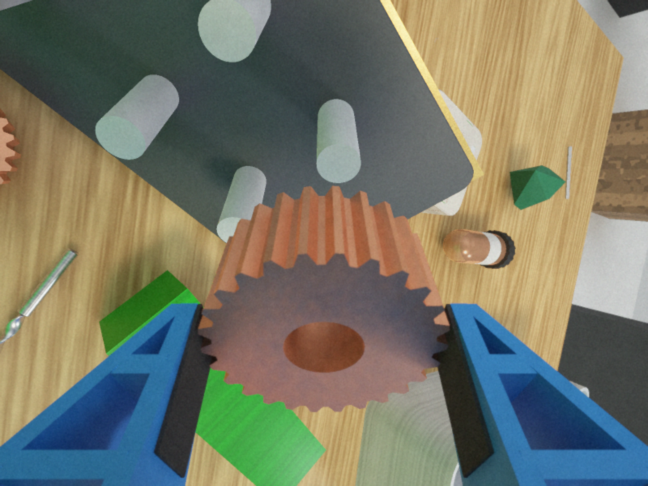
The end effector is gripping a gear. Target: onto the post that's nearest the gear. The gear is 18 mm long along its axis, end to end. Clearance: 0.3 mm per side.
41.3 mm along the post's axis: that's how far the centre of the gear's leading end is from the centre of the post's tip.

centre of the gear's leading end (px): [323, 274]
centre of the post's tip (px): [338, 164]
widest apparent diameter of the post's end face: 44 px
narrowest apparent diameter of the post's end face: 39 px
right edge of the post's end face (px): [360, 163]
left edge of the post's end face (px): [316, 165]
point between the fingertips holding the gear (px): [324, 323]
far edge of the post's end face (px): [338, 182]
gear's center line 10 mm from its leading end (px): [323, 311]
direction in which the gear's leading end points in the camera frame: [0.00, -0.60, 0.80]
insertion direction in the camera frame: [0.00, -0.68, 0.73]
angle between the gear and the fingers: 7.7°
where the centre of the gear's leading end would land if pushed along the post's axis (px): [323, 166]
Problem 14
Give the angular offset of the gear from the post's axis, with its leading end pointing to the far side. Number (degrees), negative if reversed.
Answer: 5.7
